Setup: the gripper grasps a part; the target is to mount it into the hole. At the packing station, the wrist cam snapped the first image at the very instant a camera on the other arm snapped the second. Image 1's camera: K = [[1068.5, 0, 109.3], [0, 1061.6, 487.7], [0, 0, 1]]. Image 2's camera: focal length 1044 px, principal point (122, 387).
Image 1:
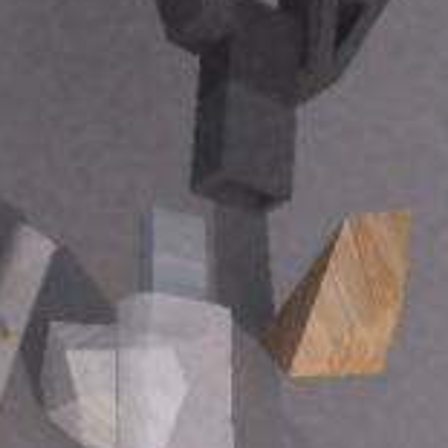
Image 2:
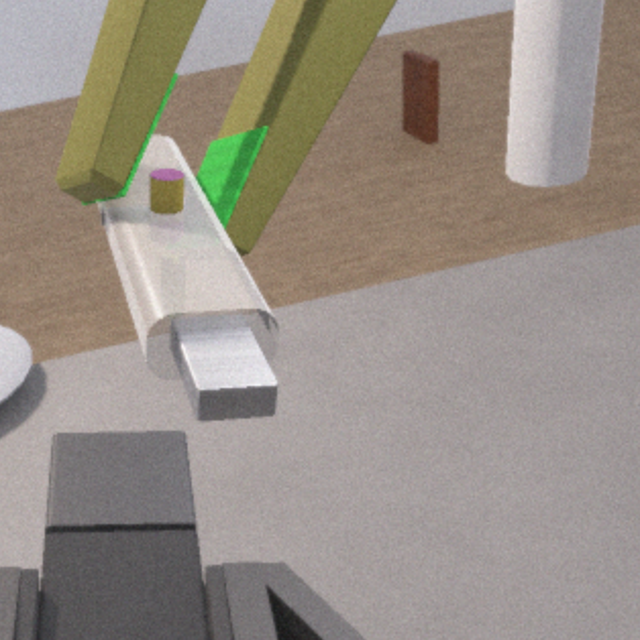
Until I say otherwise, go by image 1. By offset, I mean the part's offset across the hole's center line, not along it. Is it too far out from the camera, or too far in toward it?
Too far in toward the camera, 7.7 mm.
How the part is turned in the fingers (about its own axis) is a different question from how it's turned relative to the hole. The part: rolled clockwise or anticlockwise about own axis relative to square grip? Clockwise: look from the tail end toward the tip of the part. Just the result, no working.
clockwise
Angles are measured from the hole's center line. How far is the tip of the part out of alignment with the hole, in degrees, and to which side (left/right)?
5 degrees, left
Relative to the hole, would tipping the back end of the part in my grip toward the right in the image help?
No
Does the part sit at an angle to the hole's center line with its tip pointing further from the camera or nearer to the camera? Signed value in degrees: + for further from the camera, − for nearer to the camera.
-4
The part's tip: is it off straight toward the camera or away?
Toward, by 4°.
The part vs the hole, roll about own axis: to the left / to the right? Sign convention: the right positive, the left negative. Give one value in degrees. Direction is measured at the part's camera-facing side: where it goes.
-1
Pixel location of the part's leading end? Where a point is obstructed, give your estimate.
(171, 217)
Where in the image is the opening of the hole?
(240, 194)
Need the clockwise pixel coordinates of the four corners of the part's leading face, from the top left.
(136, 216), (152, 205), (206, 218), (189, 229)
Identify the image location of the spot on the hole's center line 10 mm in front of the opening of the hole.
(236, 263)
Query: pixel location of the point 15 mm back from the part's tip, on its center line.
(173, 333)
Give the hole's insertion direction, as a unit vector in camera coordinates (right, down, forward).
[0.09, -0.97, 0.23]
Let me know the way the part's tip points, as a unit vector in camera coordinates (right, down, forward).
[-0.01, -0.99, 0.16]
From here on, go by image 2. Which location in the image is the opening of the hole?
(119, 467)
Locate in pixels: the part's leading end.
(237, 403)
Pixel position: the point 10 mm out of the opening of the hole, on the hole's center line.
(118, 407)
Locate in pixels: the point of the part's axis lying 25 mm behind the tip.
(189, 291)
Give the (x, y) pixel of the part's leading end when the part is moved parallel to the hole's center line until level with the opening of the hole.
(247, 450)
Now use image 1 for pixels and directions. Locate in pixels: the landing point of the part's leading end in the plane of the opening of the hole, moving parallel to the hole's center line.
(176, 160)
